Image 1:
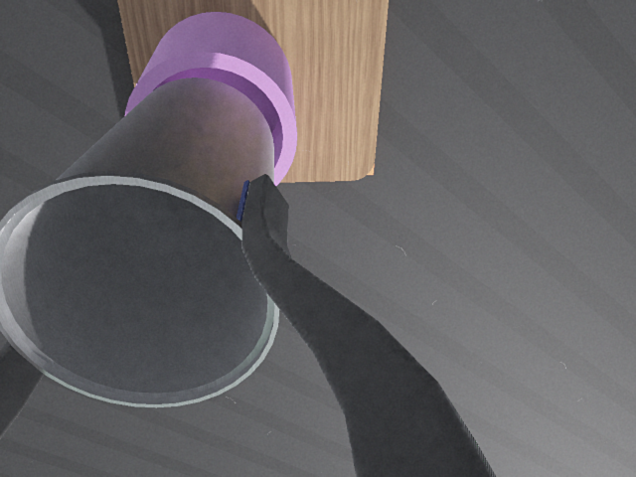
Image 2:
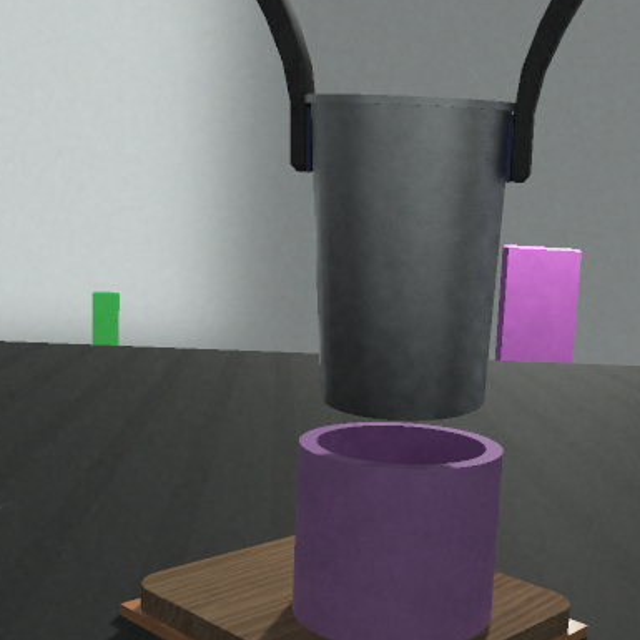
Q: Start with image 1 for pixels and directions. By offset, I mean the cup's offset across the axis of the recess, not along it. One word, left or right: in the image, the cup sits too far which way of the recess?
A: left
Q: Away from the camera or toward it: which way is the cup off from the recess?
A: toward
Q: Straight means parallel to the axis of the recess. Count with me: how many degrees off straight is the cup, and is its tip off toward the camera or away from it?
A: 4 degrees, away from the camera.
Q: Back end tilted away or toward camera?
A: toward
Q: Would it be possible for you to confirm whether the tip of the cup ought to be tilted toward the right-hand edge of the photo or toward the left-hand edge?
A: It ought to be tilted toward the left-hand edge.
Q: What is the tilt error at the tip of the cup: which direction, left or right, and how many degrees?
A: Right, 4°
